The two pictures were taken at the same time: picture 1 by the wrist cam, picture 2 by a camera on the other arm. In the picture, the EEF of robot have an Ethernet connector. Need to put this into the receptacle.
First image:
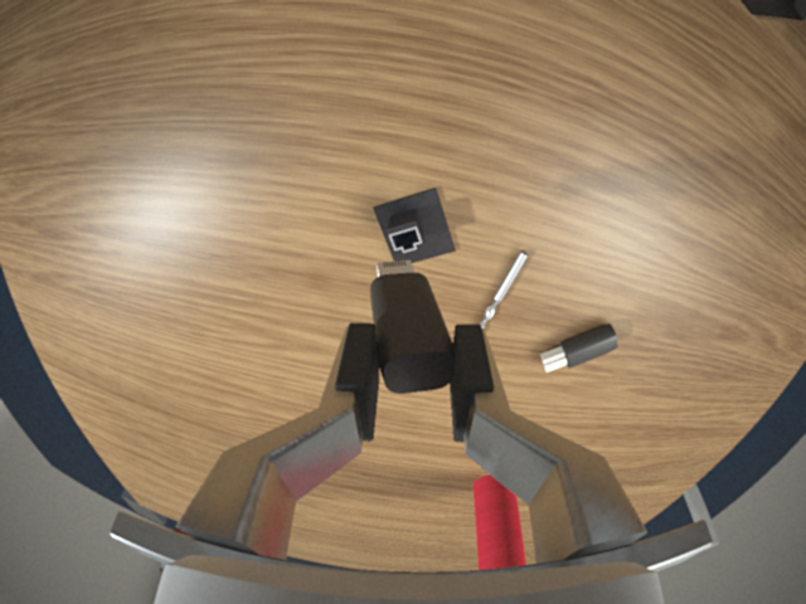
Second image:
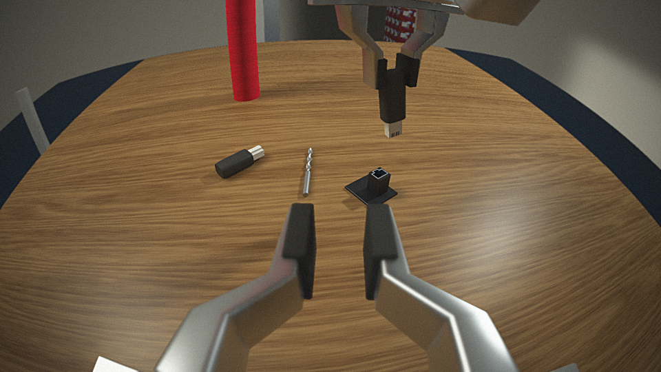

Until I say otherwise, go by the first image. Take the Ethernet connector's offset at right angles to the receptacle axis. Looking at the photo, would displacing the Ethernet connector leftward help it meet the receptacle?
No
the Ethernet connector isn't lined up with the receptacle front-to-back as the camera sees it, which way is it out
forward, toward the camera
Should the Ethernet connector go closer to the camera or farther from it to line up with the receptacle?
Farther
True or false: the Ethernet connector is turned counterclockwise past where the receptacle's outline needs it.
False
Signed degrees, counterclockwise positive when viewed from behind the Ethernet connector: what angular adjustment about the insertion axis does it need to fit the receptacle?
+18
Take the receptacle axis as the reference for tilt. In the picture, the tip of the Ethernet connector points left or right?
left
